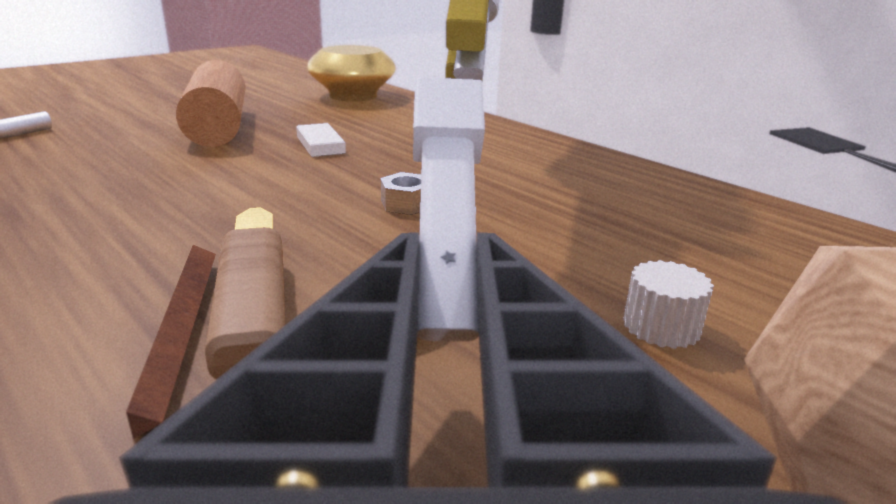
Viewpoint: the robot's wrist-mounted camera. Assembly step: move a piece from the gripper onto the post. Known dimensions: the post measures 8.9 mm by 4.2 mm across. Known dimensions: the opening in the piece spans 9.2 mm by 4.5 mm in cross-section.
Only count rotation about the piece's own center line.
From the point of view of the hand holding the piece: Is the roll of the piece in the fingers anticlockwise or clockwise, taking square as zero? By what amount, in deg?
Clockwise, 3°
